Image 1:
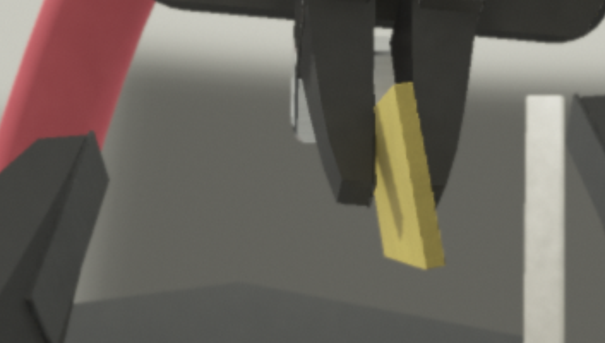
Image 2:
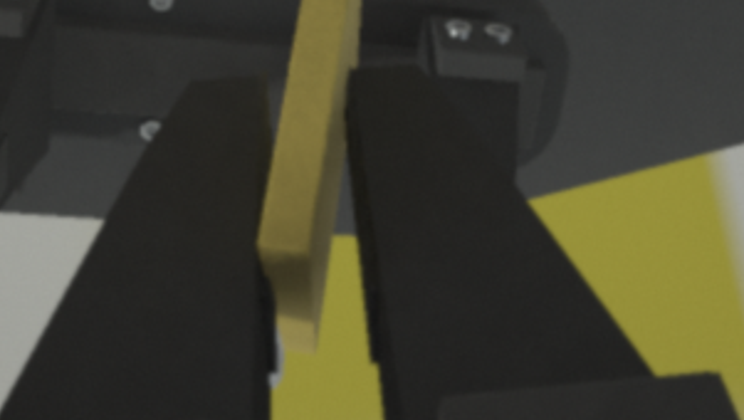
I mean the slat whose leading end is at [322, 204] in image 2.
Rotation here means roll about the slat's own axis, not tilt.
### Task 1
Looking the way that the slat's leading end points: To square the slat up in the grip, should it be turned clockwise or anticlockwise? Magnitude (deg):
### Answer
anticlockwise, 13°
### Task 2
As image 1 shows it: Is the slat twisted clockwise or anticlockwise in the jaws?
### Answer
anticlockwise
